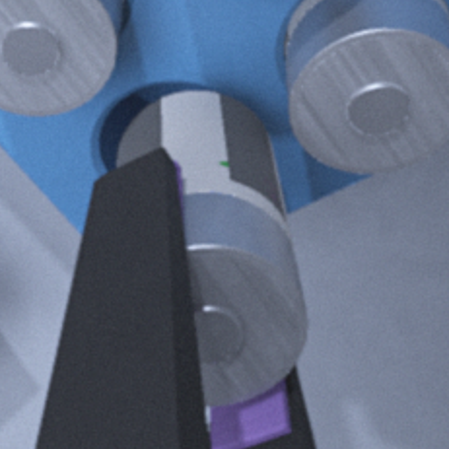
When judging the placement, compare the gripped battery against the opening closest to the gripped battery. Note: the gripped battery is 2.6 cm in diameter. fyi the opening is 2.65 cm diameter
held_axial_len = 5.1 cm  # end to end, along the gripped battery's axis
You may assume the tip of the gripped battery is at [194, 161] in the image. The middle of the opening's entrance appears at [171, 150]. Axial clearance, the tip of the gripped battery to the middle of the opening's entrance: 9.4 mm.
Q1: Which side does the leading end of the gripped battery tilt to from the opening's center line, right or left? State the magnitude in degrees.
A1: 3 deg left

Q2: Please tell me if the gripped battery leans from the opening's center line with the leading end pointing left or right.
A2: left

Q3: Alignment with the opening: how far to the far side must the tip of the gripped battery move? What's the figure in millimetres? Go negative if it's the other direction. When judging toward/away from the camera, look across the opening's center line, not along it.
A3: +5

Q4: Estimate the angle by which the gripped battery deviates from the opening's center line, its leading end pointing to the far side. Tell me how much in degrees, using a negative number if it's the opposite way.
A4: +10

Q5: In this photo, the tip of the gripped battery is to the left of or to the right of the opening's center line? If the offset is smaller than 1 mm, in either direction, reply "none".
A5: right

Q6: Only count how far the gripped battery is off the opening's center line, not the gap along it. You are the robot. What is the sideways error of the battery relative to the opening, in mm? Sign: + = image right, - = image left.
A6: +4 mm
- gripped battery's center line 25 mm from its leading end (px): [199, 236]
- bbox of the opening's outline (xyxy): [97, 87, 247, 208]
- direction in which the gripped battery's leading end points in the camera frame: [0.10, -0.54, 0.84]
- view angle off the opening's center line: 36 deg
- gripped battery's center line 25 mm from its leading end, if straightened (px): [190, 259]
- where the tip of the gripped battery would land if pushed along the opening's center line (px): [195, 129]
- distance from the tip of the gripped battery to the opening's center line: 6 mm
